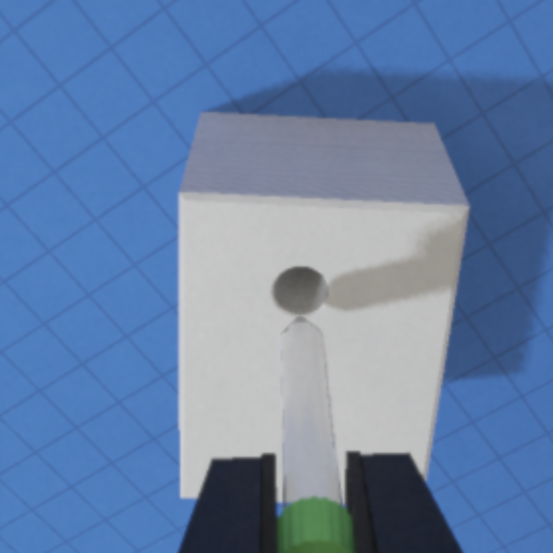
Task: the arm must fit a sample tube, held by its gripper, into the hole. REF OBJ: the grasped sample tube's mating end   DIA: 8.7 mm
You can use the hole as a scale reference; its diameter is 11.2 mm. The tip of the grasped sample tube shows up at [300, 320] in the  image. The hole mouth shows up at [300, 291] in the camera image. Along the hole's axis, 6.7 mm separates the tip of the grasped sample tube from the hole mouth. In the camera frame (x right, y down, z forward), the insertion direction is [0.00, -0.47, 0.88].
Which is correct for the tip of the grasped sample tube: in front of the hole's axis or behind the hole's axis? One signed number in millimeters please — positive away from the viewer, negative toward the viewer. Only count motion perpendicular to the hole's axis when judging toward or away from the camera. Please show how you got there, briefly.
Leading end at [300, 320], hole at [300, 291]
Gap along the axis ≈ 6.7 mm
Pushed straight in, it lands at [299, 303]
Its miss has a component of 11.7 px away from the viewer
Scale that way ≈ 4.34 px/mm
Offset = 11.7 / 4.34 = 2.7 mm
Answer: 2.7
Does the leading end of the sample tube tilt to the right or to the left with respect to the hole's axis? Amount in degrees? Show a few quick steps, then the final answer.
Leading end at [300, 320]
50 mm back along its center line: [312, 496]
If it were straight, that would be at [303, 496]
The difference has a component of 8.6 px to the right
At about 6.82 px/mm, that's 8.6 / 6.82 = 1.3 mm
Its rear end leans asin(1.3 / 50) = 1° that way, so its leading end points to the left
Answer: 1° left
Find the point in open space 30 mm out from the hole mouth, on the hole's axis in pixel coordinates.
[302, 377]
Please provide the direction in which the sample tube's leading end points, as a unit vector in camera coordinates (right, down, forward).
[-0.02, -0.47, 0.88]
